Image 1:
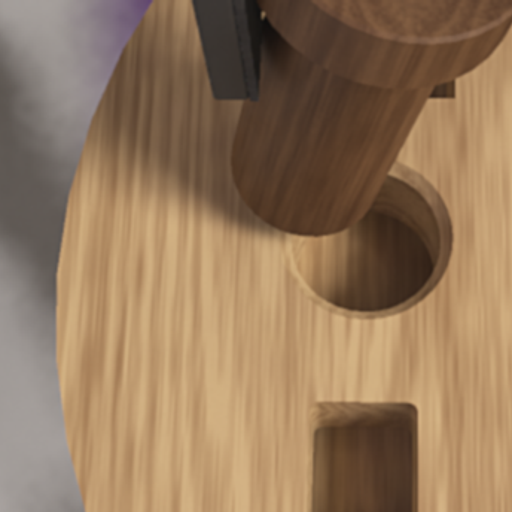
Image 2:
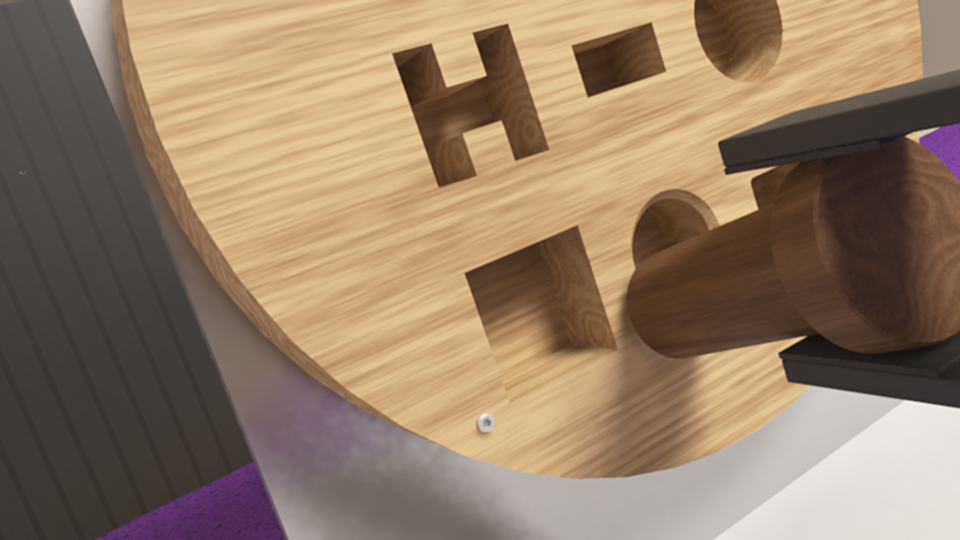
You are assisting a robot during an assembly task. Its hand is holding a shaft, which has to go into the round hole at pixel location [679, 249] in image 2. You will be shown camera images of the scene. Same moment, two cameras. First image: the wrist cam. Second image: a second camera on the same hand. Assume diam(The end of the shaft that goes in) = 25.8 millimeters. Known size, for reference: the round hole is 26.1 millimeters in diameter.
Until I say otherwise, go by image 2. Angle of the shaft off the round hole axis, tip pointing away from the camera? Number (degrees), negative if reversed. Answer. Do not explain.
7

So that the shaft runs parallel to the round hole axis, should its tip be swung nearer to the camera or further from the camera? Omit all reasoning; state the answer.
Nearer

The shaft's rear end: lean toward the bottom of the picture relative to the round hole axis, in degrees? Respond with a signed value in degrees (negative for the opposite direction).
-11

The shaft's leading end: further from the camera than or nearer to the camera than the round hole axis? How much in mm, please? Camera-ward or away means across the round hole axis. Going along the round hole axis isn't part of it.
6.2 mm nearer

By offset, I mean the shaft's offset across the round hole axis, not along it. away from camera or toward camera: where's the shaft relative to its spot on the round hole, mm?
toward camera, 6.2 mm

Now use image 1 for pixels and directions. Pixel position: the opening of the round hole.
[366, 236]

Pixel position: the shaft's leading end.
[304, 170]

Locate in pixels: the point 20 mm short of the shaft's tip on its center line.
[327, 110]

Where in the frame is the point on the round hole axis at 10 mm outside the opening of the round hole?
[366, 213]

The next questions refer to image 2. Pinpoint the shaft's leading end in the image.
[671, 305]

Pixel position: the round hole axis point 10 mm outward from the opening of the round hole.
[708, 247]

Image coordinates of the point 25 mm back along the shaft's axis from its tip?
[738, 285]

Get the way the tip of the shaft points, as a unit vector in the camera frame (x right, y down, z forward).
[-0.33, 0.21, 0.92]

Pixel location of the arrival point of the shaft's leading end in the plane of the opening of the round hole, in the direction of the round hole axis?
[661, 305]

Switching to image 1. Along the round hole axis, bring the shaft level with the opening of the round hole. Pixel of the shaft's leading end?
[305, 179]

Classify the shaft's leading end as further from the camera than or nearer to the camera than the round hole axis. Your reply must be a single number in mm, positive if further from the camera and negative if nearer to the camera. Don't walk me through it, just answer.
11.0

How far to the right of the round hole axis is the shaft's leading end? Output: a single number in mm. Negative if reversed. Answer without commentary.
-10.1

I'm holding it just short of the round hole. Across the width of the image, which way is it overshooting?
To the left.
